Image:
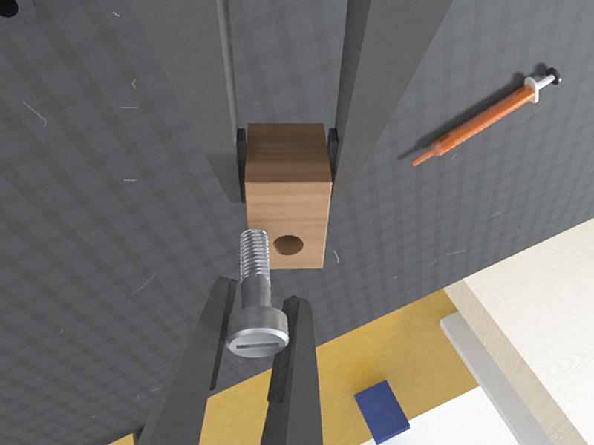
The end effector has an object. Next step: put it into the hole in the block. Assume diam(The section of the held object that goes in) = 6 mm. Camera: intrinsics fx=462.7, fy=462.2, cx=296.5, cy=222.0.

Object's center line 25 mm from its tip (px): (257, 342)
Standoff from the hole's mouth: 1.2 mm
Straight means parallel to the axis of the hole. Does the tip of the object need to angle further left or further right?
Further right
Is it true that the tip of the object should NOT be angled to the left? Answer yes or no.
yes
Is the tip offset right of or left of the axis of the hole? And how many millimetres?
Left, 7.6 mm
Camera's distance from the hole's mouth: 10.6 cm
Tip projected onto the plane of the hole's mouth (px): (254, 232)
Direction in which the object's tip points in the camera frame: [-0.09, -0.76, 0.64]
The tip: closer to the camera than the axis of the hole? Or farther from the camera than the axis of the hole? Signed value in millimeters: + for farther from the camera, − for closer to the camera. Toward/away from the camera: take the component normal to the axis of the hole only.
-4.6
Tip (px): (253, 236)
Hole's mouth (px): (288, 245)
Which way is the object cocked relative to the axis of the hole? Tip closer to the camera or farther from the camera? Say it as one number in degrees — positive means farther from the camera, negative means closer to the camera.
-3.6
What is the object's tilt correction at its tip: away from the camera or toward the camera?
The tip needs 3.6° away from the camera.
